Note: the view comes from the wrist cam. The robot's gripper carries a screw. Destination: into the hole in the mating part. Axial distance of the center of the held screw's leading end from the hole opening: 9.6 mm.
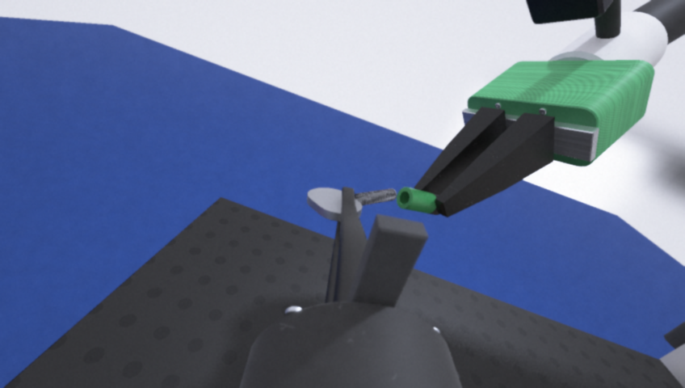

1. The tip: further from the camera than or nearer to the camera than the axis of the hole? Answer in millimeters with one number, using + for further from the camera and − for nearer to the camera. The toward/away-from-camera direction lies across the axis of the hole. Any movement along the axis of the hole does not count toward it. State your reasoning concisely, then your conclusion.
Tip at [392, 194], hole at [404, 197]
Gap along the axis ≈ 9.6 mm
Pushed straight in, it lands at [402, 196]
Its miss has a component of 1.4 px further from the camera
Scale that way ≈ 1.09 px/mm
Offset = 1.4 / 1.09 = 1.3 mm
Answer: 1.3
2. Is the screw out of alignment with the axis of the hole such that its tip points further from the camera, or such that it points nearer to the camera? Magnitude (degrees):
Further, 3°
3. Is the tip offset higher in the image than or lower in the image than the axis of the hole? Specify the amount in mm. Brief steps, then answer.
Tip at [392, 194], hole at [404, 197]
Gap along the axis ≈ 9.6 mm
Pushed straight in, it lands at [402, 196]
Its miss has a component of 0.8 px toward the top of the picture
Scale that way ≈ 1.5 px/mm
Offset = 0.8 / 1.5 = 0.5 mm
Answer: Higher, 0.5 mm
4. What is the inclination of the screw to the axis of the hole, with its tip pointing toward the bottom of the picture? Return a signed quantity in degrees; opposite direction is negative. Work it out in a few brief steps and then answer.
Tip at [392, 194]
50 mm back along its center line: [327, 204]
If it were straight, that would be at [327, 179]
The difference has a component of 23.7 px toward the bottom of the picture
At about 1.81 px/mm, that's 23.7 / 1.81 = 13.1 mm
Its rear end leans asin(13.1 / 50) = 15° that way, so its tip points toward the top of the picture
Answer: -15
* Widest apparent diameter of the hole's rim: 13 px
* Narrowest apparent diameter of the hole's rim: 9 px
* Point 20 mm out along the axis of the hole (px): [381, 192]
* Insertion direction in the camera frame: [0.82, 0.16, 0.55]
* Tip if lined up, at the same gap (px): [393, 195]
